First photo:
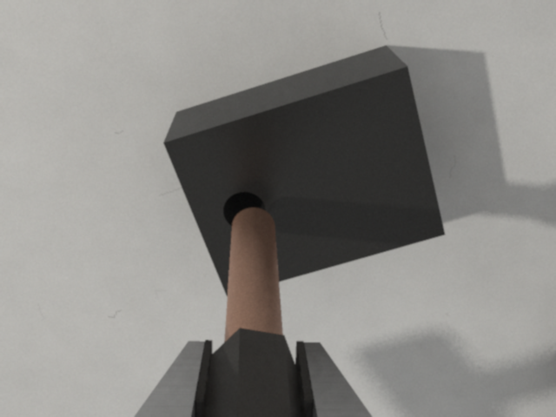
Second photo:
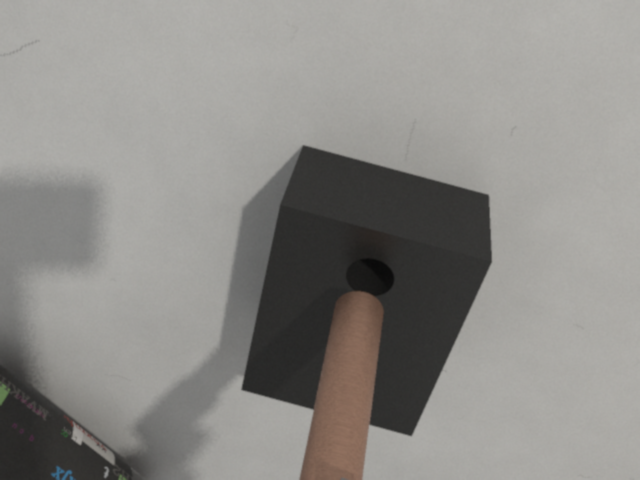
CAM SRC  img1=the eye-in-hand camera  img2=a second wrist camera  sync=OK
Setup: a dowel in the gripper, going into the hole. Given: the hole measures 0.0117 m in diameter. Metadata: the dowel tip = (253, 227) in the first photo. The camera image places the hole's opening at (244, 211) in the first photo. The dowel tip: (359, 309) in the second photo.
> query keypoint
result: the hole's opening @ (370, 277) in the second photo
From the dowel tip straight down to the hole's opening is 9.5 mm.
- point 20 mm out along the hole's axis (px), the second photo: (360, 334)

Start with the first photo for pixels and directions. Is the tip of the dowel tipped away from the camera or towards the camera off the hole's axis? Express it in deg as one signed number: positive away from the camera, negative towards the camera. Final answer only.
0.9

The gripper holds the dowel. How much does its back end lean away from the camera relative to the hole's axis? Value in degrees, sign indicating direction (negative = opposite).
-0.9
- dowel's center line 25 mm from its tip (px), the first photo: (253, 275)
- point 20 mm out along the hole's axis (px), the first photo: (242, 245)
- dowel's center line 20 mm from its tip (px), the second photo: (348, 373)
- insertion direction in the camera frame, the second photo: [0.16, -0.58, 0.80]
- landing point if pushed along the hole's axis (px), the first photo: (253, 211)

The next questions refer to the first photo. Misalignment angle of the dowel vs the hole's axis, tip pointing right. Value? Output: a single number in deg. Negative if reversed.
-0.4

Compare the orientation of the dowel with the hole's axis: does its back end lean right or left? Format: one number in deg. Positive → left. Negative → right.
-0.4
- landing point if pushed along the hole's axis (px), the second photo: (363, 284)

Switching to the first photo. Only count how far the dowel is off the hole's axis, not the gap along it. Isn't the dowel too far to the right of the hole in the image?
Yes

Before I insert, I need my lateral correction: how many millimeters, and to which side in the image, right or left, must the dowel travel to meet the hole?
3 mm, left

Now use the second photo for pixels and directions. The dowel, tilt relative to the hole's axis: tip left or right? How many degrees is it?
0.6 degrees left

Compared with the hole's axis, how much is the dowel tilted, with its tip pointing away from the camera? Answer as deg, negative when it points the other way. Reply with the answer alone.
-0.7
